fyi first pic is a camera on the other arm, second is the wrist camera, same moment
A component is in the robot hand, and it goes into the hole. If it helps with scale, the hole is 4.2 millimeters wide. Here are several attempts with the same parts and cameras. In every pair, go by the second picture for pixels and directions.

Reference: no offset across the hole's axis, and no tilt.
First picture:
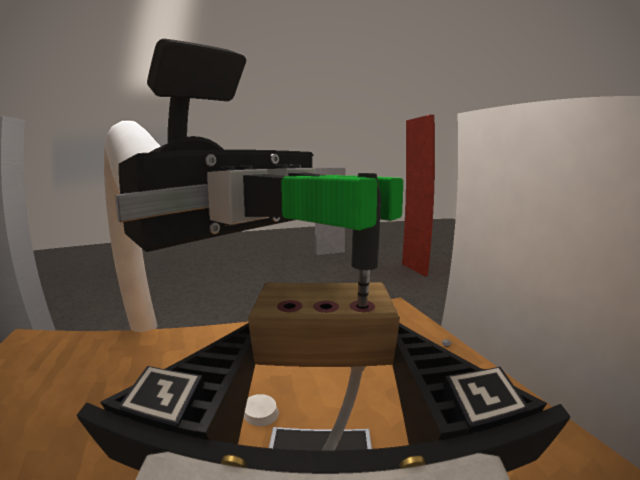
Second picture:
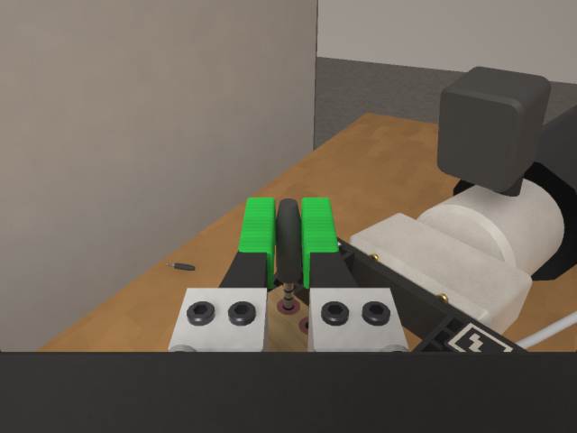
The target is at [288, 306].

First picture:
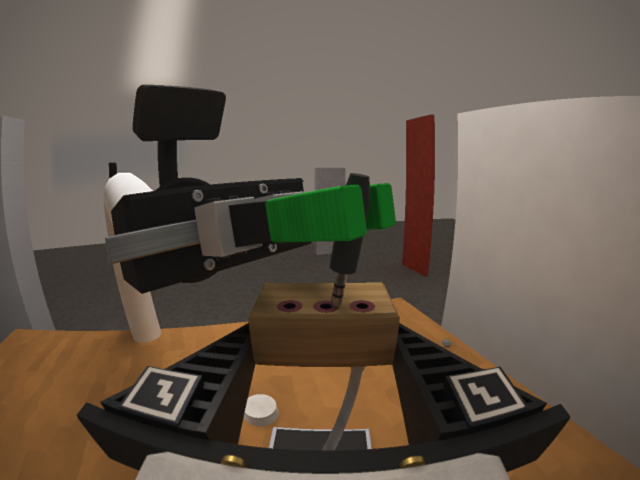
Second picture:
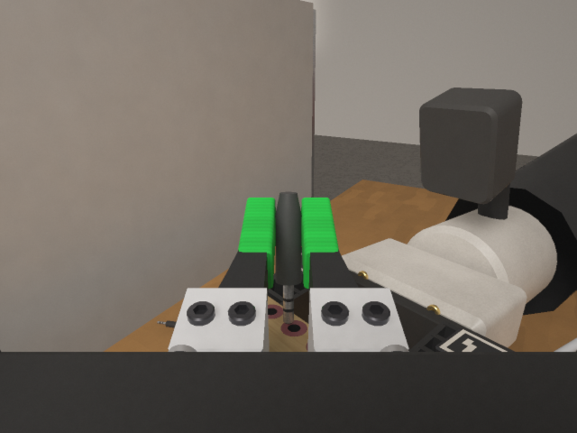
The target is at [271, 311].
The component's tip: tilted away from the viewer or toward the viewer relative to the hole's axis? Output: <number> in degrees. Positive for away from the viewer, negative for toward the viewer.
-11
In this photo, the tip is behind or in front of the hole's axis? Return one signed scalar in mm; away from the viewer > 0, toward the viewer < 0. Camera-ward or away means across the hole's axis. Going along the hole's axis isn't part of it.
-6.8
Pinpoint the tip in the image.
[288, 322]
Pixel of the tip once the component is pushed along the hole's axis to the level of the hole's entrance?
[288, 323]

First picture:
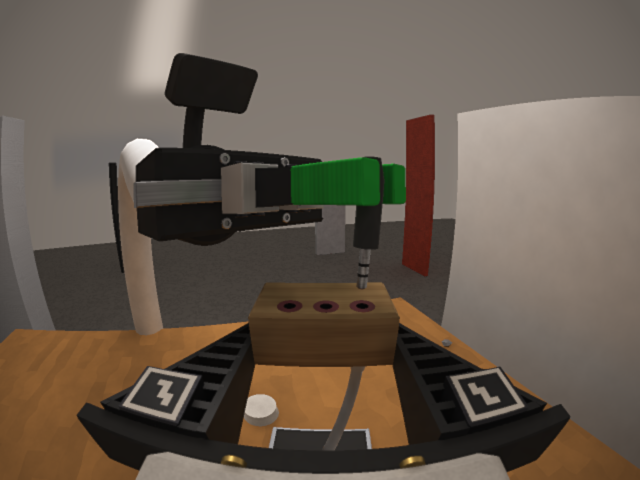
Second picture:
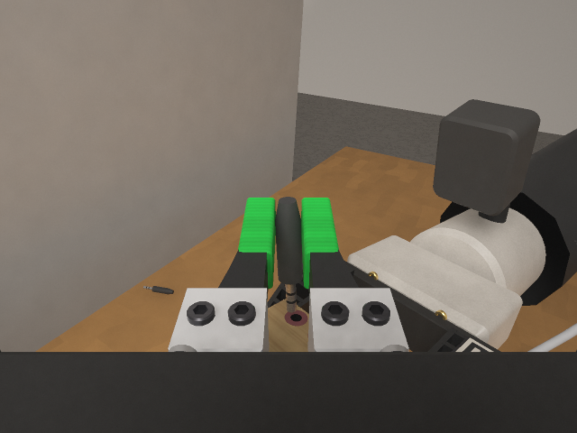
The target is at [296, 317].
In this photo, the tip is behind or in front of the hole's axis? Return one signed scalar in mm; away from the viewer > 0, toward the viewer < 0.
-2.4
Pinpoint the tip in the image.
[291, 310]
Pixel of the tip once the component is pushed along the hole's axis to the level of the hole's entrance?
[290, 321]

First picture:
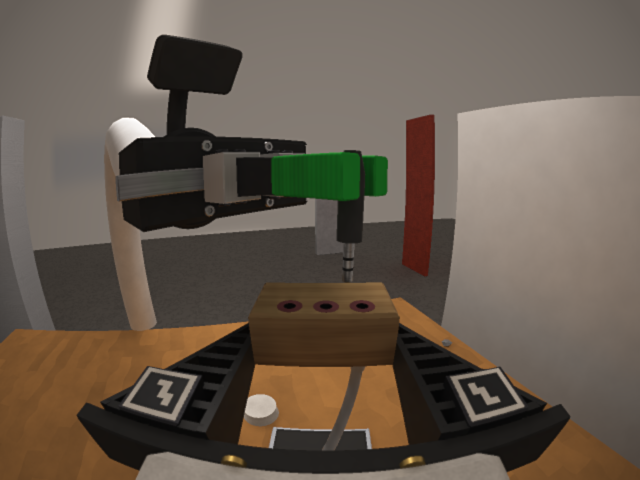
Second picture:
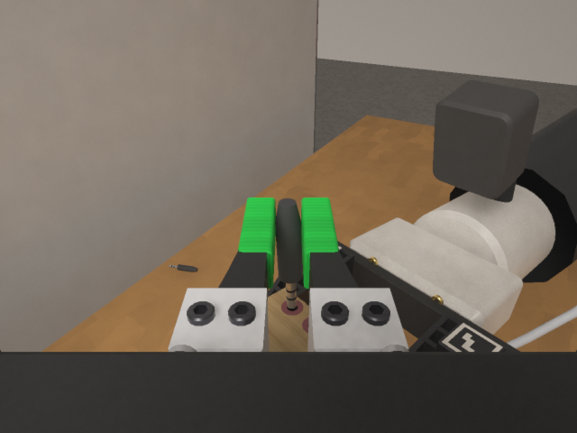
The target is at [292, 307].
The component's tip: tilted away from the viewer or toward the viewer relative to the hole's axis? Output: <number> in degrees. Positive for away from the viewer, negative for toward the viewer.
0
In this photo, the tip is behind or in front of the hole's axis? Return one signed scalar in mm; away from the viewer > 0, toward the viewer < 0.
-6.6
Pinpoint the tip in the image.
[291, 306]
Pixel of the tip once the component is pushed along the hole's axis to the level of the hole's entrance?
[291, 320]

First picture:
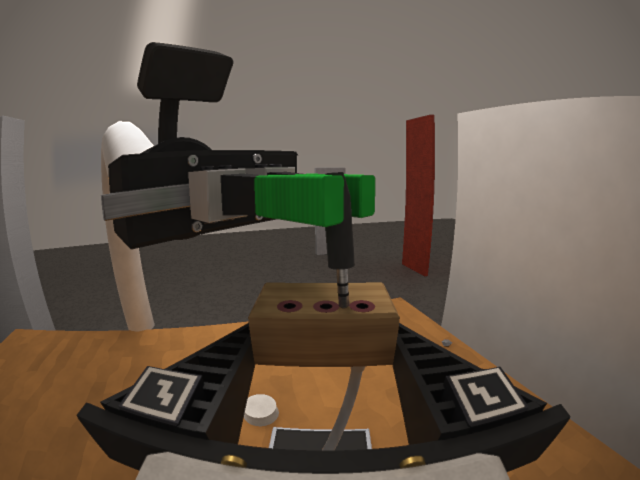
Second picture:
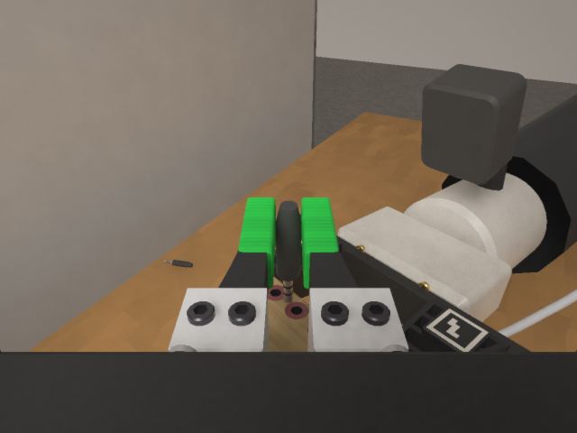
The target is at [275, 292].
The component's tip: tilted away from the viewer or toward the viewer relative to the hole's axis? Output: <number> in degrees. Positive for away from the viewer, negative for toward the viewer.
6
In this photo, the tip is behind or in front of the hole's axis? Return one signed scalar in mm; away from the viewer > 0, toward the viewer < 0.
-4.2
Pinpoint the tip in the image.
[287, 299]
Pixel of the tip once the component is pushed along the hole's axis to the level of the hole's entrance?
[287, 300]
